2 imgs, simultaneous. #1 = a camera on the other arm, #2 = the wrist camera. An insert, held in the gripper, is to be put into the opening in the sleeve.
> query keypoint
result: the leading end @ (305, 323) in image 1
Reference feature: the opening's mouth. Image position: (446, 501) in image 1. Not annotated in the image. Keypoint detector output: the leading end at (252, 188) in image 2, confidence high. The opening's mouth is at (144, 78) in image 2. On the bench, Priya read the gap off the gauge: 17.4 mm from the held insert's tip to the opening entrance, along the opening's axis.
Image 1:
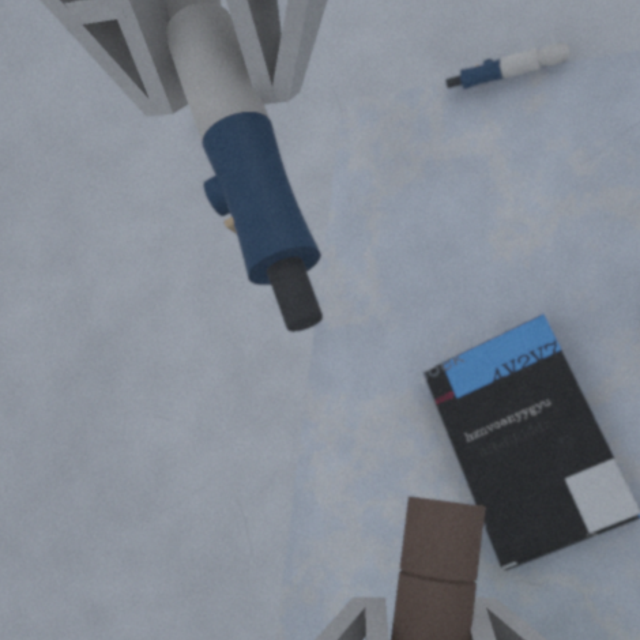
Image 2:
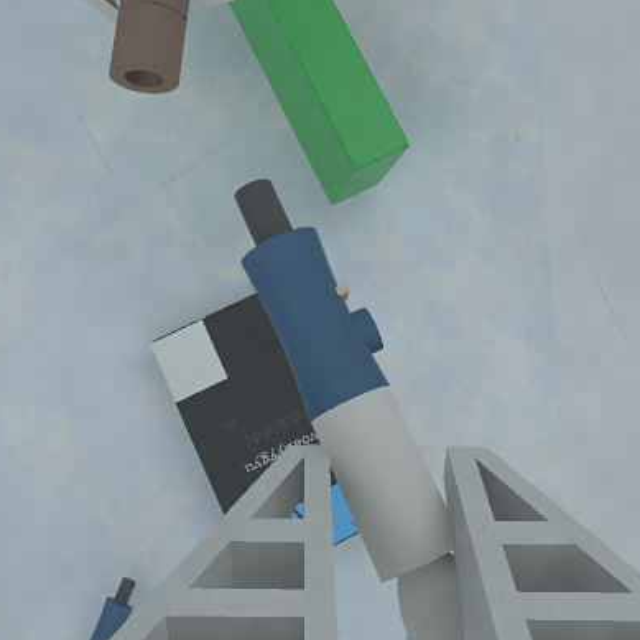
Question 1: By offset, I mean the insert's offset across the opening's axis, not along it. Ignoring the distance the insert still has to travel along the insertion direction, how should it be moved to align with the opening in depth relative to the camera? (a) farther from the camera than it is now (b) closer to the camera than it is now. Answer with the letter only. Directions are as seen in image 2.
a
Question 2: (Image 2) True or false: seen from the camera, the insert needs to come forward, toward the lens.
False
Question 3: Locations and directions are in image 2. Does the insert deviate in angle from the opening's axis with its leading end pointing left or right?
left
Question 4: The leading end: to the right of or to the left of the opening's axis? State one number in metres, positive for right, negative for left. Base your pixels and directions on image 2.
0.014
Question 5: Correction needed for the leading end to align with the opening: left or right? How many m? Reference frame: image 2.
0.014 m left
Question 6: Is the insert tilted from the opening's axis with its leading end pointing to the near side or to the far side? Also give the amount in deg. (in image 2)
6° to the far side
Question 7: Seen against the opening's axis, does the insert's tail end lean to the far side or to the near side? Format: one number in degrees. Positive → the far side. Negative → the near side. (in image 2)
-6
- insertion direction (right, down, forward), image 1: [-0.13, 0.98, -0.12]
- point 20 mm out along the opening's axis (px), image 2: (122, 230)
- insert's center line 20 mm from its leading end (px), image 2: (329, 357)
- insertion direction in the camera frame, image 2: [0.07, -0.94, 0.33]
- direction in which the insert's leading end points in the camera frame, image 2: [-0.41, -0.85, 0.33]
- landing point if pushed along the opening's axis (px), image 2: (265, 45)
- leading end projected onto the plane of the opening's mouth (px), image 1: (282, 479)
